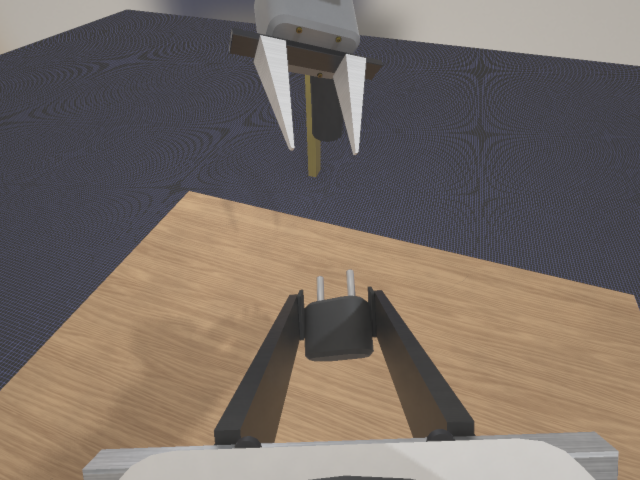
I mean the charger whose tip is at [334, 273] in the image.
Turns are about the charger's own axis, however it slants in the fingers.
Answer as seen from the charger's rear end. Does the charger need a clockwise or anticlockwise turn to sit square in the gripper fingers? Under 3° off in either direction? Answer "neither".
clockwise
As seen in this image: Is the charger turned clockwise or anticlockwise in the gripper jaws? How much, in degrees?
24° anticlockwise
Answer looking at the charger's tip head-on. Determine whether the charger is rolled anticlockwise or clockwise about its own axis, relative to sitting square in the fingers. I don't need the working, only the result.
clockwise
